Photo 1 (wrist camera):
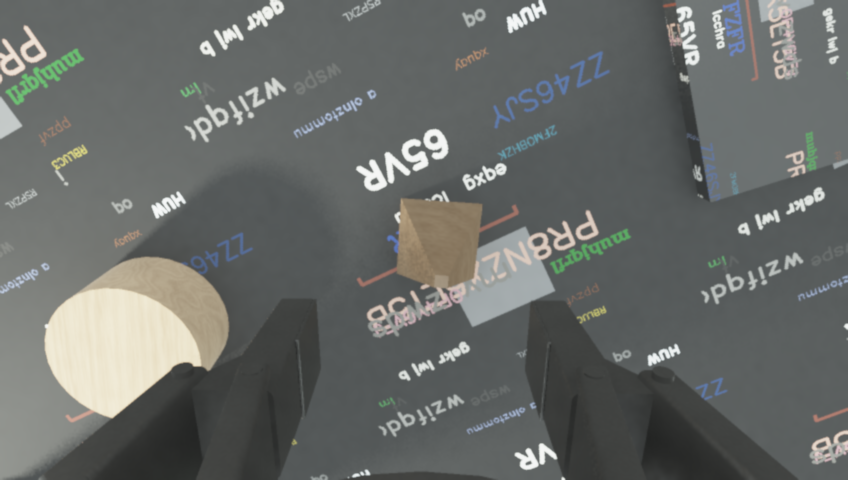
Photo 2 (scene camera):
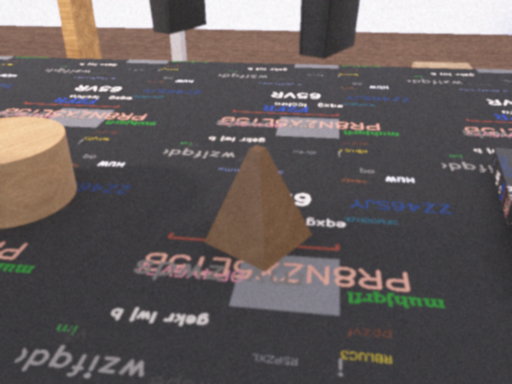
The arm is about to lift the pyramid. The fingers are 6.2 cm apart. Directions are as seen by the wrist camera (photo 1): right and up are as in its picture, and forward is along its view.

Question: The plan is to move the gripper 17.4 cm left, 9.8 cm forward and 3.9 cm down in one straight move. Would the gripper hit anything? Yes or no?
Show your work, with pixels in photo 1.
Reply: Path of the gripper's tip: (423, 335) to (59, 380)
Height above the table: 9.3 cm to 1.5 cm
After 15.3 cm, a finger hits the cylinder at (196, 387).
Answer: Yes

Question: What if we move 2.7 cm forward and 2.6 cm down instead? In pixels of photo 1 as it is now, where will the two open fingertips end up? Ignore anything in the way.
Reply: (333, 395) and (512, 396)

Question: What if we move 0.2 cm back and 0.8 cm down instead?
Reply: (317, 363) and (528, 365)
